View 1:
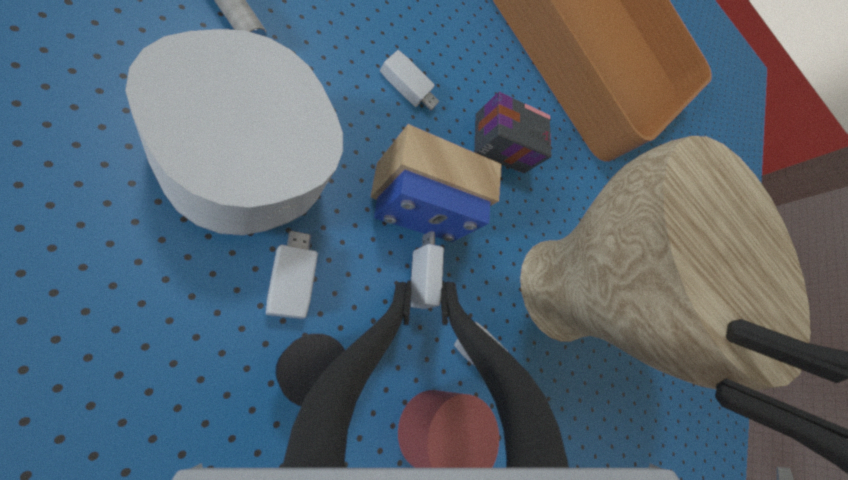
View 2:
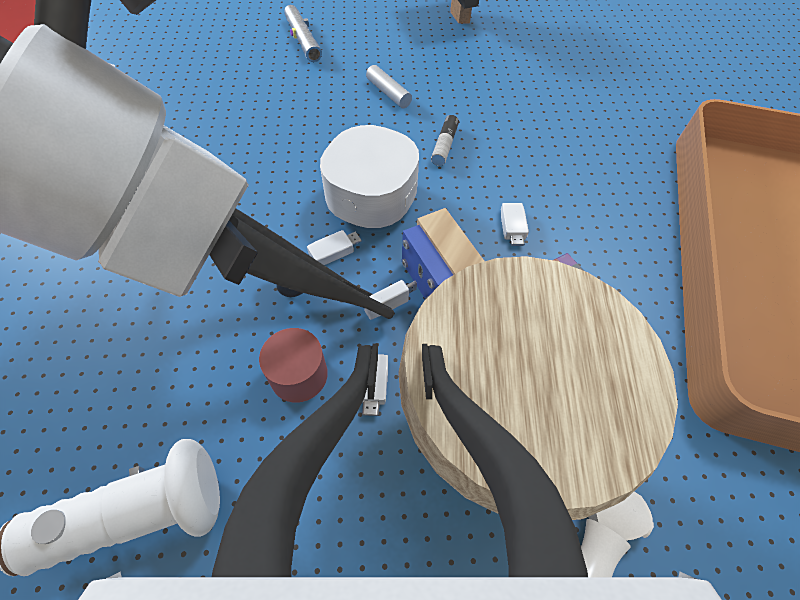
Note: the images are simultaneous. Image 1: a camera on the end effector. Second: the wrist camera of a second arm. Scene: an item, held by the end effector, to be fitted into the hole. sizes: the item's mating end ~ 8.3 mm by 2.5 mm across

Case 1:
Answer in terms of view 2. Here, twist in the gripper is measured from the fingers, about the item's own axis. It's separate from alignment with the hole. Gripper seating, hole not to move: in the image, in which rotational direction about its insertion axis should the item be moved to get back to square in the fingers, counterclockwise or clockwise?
Counterclockwise
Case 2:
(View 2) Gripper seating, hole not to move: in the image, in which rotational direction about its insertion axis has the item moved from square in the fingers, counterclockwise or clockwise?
Clockwise
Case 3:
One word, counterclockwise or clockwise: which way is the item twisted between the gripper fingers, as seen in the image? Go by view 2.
clockwise
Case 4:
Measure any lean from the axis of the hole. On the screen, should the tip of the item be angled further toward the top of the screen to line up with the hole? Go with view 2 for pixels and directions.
No
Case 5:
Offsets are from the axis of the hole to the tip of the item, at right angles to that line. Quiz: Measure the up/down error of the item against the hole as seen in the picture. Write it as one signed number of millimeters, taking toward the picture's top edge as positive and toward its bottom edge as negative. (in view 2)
-6 mm
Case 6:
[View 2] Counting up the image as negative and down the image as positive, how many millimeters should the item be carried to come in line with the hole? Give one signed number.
-6 mm
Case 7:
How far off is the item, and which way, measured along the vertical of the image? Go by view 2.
6 mm toward the bottom
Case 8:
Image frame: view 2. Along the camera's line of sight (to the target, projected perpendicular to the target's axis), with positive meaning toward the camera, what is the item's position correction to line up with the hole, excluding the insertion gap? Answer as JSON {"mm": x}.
{"mm": 8}
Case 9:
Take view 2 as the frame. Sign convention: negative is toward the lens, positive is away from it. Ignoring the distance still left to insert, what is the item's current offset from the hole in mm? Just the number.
8
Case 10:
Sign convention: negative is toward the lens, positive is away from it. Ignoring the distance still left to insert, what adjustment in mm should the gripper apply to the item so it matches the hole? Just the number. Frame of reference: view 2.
-8
